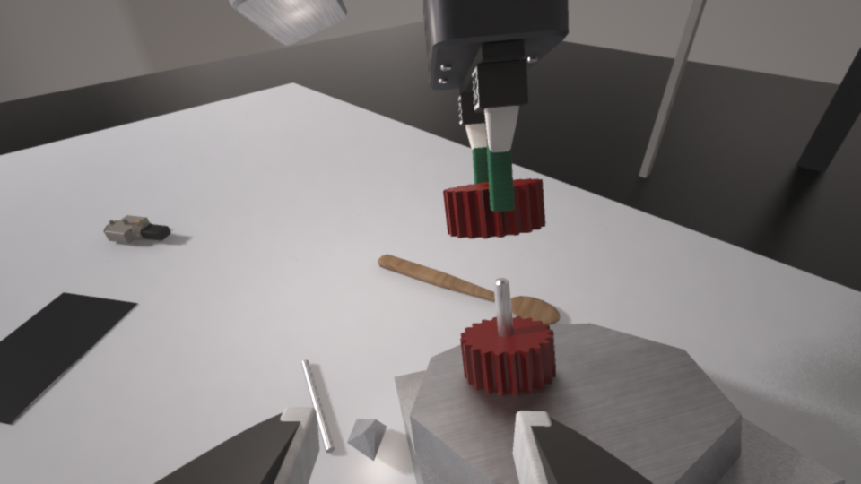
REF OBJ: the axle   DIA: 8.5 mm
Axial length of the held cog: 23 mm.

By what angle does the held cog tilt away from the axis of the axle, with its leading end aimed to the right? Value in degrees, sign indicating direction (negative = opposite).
0
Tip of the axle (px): (500, 279)
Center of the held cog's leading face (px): (495, 228)
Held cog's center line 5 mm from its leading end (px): (495, 219)
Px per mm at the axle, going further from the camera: 0.5
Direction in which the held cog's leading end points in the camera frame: [0.12, 0.97, 0.19]
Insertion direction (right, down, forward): [0.12, 0.97, 0.19]
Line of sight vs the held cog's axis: 80°
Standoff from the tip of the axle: 0.028 m
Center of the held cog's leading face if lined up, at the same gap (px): (496, 228)
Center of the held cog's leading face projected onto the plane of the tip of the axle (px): (500, 279)
